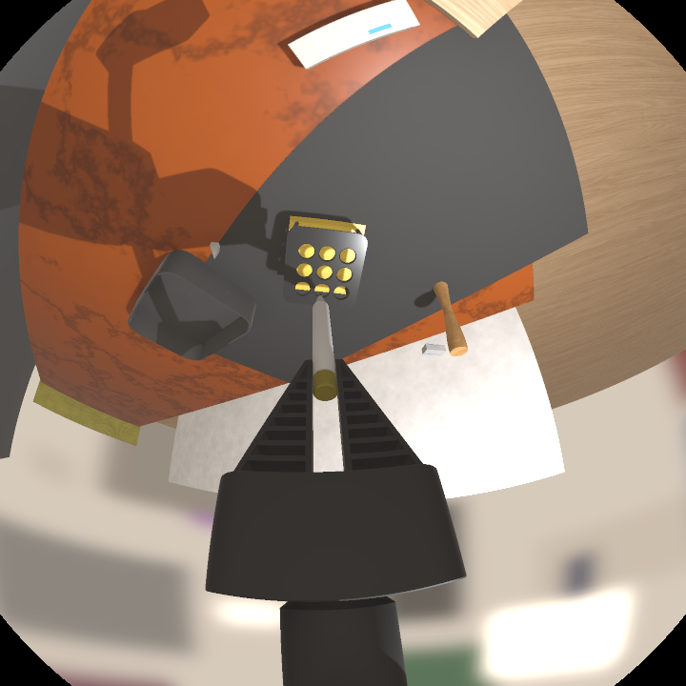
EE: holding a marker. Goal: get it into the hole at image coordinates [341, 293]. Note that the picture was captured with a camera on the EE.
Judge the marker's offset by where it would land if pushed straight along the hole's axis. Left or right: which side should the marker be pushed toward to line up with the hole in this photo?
right
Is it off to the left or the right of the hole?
left
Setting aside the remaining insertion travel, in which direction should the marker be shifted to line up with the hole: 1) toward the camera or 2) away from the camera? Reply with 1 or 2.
2
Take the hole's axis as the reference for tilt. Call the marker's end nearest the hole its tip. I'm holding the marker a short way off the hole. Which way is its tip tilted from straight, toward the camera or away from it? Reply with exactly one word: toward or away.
away
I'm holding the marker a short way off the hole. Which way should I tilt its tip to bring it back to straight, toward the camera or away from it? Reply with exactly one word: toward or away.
toward
